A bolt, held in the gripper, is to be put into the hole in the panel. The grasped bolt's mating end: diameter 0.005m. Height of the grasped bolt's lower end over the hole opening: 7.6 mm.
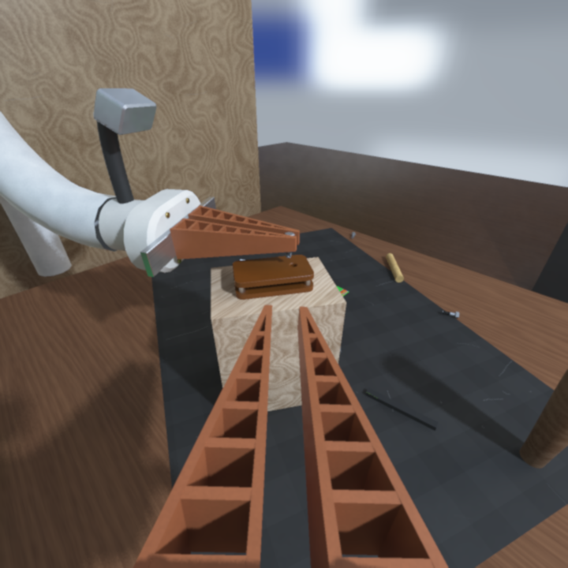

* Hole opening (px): [293, 264]
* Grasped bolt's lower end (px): [288, 256]
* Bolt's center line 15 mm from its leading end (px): [289, 240]
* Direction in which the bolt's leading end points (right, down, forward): [-0.05, 0.88, 0.48]
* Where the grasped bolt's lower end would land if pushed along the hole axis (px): [288, 264]
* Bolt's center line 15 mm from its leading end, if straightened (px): [288, 240]
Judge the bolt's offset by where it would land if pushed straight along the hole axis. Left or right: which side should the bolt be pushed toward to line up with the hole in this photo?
right
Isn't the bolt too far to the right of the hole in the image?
No
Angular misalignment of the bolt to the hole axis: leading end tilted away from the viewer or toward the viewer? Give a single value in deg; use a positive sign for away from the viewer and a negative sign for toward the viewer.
-5
